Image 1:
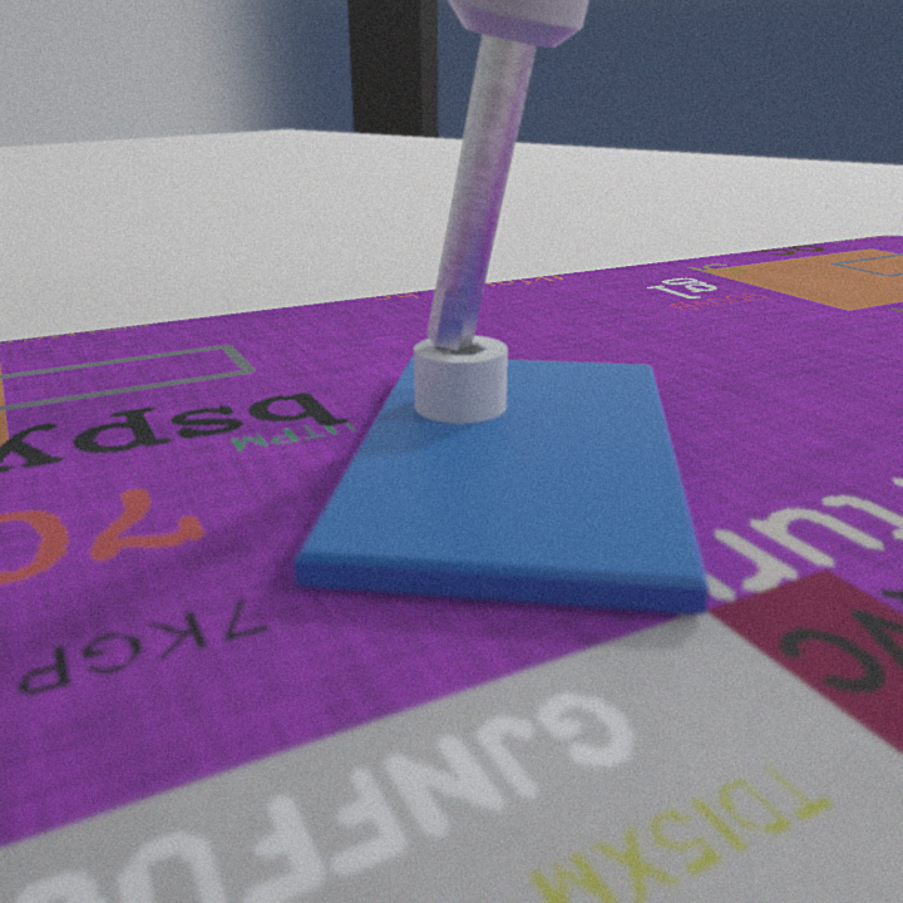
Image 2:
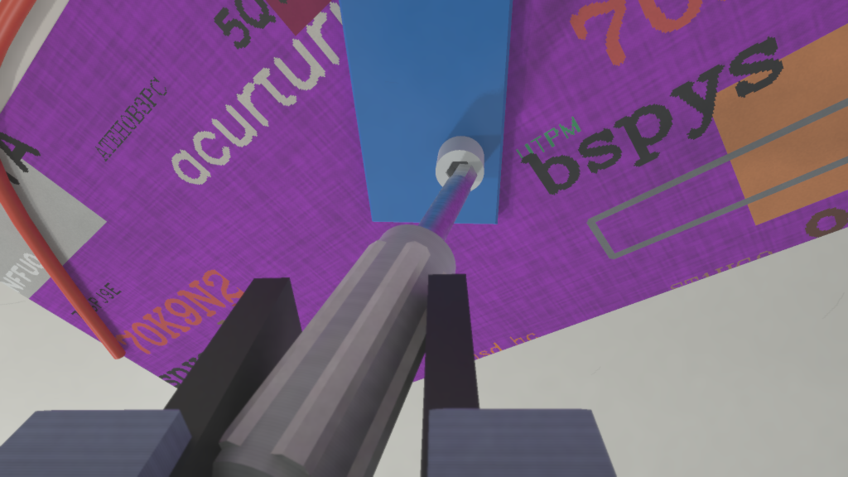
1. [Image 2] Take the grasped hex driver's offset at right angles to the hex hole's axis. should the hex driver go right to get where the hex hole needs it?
no
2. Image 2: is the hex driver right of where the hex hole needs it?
yes
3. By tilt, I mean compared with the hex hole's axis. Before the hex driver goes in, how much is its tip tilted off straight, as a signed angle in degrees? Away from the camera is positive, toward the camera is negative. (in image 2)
+5°
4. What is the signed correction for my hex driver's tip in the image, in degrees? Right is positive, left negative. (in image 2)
-12°
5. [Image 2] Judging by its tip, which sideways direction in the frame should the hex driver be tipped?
Left
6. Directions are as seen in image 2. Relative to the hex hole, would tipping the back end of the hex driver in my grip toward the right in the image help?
Yes
